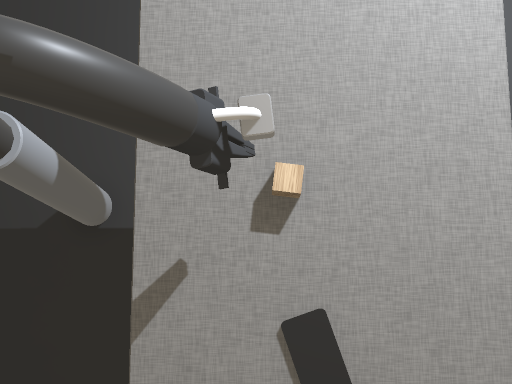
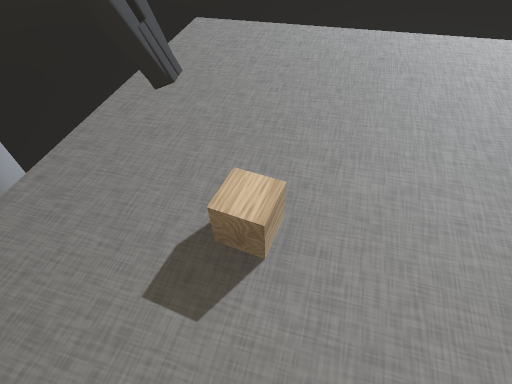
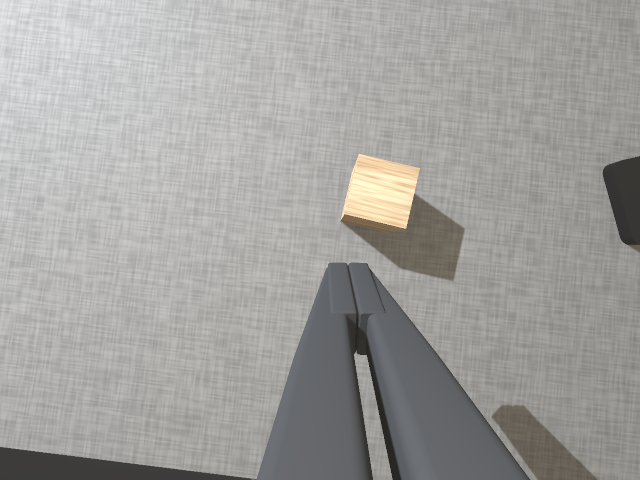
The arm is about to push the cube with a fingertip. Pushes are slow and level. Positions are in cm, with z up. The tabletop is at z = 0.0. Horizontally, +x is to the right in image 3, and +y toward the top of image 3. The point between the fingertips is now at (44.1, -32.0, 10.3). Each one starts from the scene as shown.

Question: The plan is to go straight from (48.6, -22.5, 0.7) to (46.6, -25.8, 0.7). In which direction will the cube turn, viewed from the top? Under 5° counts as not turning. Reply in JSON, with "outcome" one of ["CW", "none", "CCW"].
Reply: {"outcome": "CCW"}

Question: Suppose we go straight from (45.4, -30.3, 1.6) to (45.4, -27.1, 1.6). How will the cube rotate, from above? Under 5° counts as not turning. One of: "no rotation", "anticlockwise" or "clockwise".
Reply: clockwise
